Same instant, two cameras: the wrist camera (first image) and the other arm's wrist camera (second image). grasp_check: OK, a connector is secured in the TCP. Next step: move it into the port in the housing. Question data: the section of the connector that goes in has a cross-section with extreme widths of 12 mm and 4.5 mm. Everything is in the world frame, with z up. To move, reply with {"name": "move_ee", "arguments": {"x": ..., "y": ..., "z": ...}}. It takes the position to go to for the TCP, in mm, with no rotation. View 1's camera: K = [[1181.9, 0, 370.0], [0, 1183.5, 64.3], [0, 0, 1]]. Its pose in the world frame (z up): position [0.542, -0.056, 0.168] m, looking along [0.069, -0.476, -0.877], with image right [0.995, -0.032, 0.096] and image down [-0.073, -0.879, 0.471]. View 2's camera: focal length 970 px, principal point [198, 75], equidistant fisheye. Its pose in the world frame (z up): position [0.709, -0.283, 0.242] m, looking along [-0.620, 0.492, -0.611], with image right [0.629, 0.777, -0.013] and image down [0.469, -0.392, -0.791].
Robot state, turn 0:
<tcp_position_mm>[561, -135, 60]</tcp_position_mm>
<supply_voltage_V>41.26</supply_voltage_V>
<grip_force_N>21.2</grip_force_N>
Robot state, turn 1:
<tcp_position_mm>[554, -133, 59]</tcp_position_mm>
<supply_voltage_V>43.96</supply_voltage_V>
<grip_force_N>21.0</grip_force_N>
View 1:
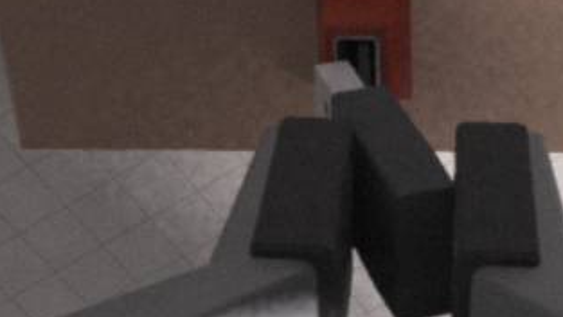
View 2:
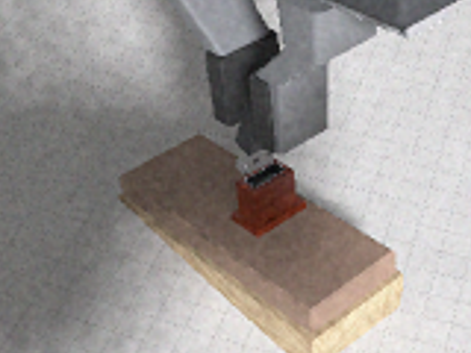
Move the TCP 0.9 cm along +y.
{"name": "move_ee", "arguments": {"x": 554, "y": -124, "z": 59}}

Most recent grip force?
21.0 N

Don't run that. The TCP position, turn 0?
[561, -135, 60]

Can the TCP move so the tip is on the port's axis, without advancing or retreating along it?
{"name": "move_ee", "arguments": {"x": 557, "y": -132, "z": 59}}
